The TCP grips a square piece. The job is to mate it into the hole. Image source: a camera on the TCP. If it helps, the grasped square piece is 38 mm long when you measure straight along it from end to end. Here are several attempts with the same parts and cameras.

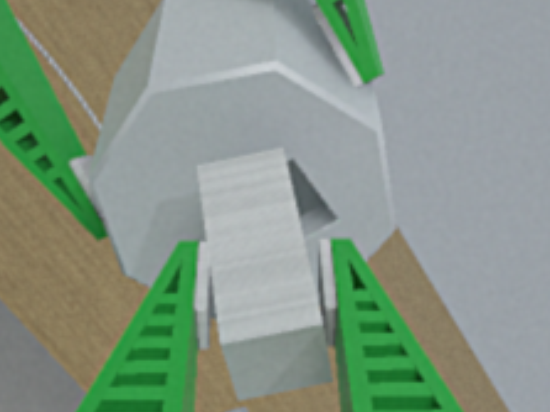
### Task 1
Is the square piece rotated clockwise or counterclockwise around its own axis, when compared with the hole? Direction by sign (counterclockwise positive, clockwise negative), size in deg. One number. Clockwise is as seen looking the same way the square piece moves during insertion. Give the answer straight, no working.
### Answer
-24
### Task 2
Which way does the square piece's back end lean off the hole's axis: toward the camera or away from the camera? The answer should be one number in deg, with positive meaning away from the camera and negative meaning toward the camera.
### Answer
11
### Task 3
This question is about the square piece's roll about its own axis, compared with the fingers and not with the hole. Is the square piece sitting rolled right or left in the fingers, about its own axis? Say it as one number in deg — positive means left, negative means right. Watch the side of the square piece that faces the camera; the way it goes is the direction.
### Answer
8
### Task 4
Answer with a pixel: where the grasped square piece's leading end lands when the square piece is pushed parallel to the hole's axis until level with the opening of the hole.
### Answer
(247, 157)

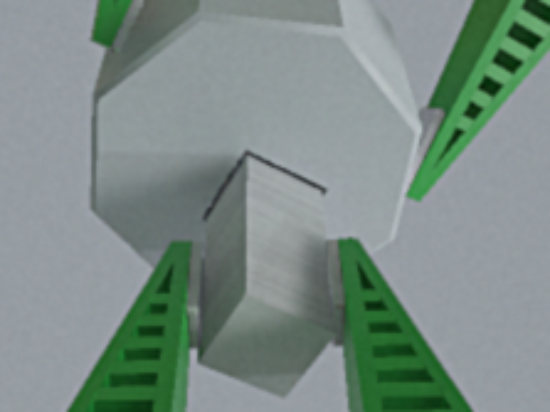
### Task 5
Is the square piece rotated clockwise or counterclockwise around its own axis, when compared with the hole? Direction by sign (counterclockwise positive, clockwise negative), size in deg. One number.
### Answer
0
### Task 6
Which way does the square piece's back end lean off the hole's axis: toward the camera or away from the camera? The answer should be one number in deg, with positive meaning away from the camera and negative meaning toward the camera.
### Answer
0
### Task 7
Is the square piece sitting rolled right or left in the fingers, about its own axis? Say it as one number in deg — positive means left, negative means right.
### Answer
-30
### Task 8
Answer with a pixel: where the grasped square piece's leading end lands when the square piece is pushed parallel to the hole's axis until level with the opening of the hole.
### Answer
(263, 204)

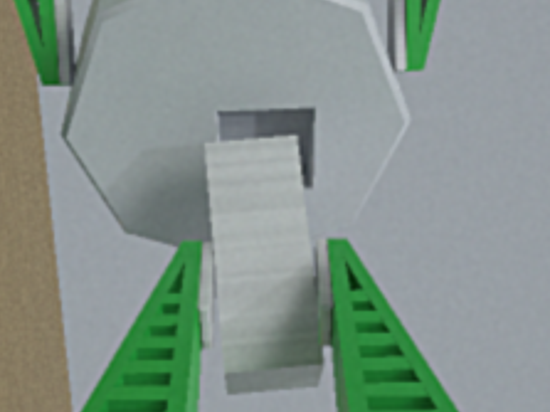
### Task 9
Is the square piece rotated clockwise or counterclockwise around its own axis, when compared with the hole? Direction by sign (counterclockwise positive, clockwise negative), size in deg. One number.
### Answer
1
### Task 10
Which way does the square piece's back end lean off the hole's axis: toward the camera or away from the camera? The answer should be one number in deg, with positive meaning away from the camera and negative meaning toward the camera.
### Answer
32
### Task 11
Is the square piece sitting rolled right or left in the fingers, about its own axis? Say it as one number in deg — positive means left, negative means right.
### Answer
-1
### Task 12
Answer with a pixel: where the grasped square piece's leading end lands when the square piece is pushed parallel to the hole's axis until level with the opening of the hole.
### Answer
(249, 146)

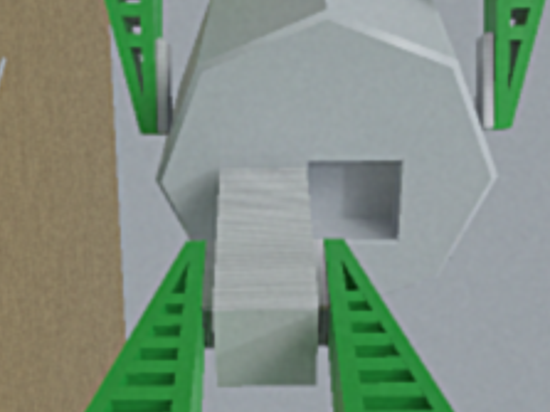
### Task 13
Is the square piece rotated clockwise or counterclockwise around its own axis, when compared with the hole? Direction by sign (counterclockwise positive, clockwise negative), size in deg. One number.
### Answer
-1
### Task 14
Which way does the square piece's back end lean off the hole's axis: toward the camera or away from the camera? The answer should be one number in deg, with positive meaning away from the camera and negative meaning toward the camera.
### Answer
4
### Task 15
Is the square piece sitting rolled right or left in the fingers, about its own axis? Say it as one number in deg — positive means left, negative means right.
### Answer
0
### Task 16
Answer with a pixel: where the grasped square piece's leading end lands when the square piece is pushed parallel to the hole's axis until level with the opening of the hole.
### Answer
(264, 202)

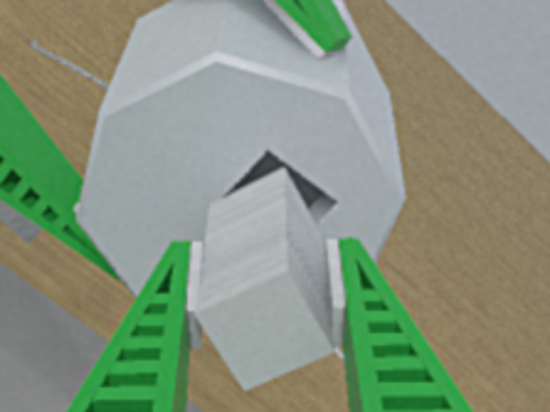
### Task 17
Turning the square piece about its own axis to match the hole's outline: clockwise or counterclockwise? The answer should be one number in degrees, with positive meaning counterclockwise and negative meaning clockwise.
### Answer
23
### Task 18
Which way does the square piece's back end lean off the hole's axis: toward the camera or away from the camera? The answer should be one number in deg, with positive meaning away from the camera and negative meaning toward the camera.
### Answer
-7
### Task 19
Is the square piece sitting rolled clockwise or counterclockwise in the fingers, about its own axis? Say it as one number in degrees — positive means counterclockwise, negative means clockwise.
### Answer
27
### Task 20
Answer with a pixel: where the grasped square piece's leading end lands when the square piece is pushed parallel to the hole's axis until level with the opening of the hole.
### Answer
(266, 215)
